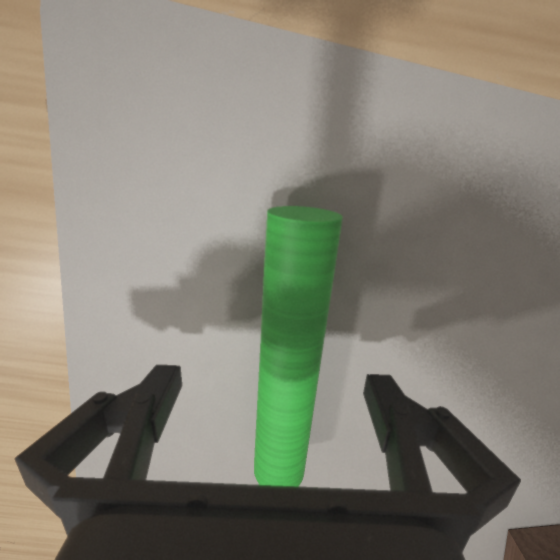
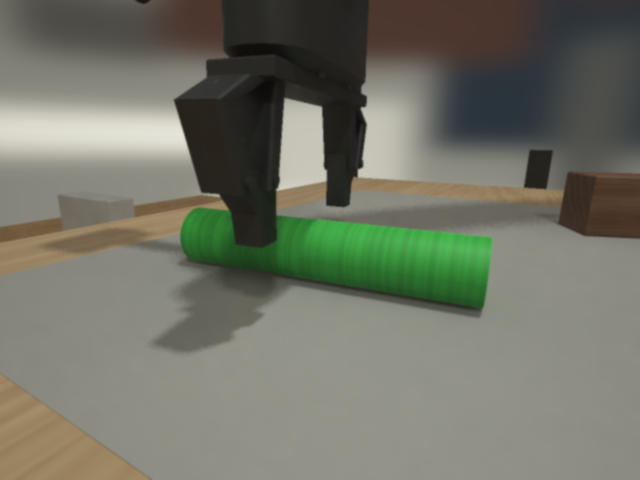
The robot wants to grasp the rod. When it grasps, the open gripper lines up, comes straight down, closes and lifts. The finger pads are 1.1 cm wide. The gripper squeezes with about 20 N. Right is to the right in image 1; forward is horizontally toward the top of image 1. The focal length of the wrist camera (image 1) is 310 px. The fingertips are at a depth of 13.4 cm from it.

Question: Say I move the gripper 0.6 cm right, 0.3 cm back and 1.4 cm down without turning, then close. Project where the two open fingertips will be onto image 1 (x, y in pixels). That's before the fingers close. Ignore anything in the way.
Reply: (204, 361) and (370, 369)

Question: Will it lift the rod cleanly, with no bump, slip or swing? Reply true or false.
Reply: true
